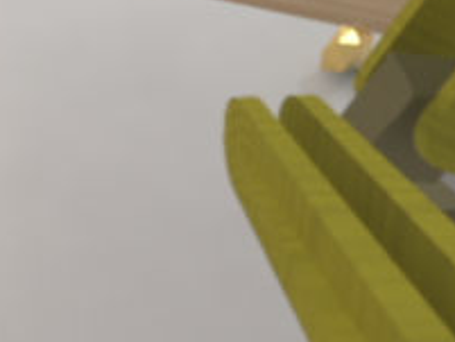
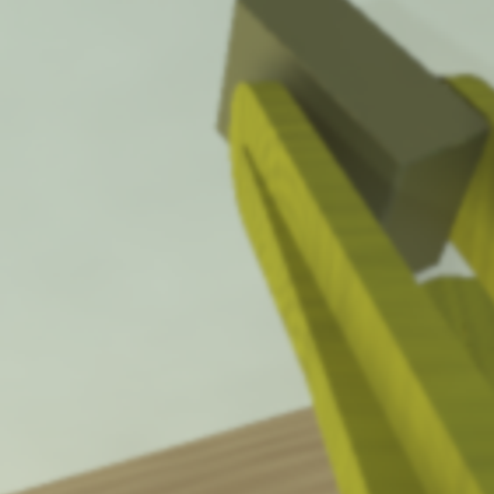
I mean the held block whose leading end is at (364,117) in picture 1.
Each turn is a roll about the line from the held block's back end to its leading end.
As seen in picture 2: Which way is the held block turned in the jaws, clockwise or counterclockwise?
Counterclockwise
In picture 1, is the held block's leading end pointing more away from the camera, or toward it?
Toward
